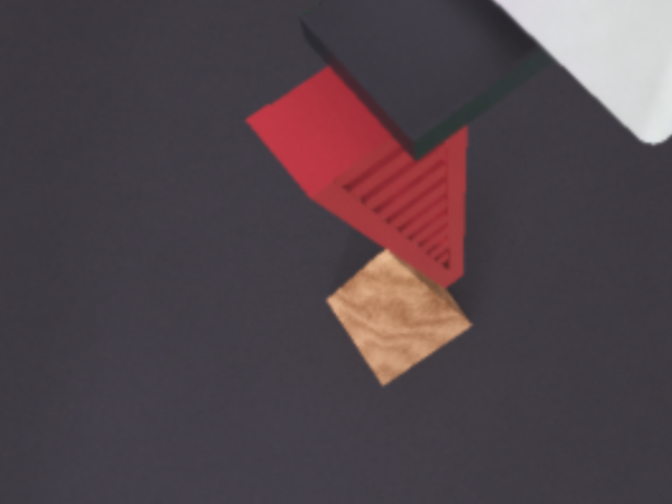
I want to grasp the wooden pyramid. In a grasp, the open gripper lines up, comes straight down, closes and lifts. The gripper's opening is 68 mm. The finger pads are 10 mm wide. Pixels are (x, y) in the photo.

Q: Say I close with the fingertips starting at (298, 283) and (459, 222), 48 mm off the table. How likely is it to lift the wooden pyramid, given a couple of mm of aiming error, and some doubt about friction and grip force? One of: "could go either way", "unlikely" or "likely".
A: could go either way
